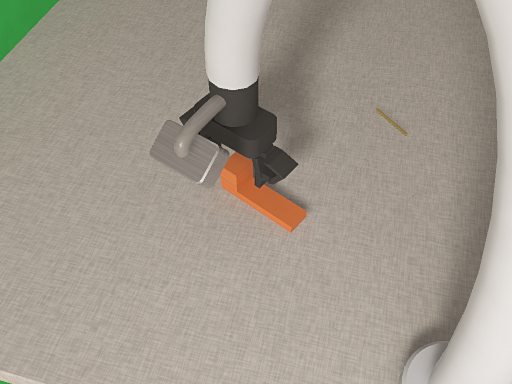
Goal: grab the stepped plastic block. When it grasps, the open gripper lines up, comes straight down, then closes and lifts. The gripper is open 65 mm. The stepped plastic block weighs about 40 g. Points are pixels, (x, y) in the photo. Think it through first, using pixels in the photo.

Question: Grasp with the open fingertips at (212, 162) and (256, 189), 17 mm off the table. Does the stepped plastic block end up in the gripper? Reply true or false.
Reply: Way in: clear.
The fingers overlap it by 20 mm from their tips.
Width at the pads: 23 mm
Once gripped, the pads press on it head-on.
Weight: about 40 g
Center of mass: (252, 188), 23 mm horizontally from the middle of where it's gripped
The pads can hold that.
Answer: true
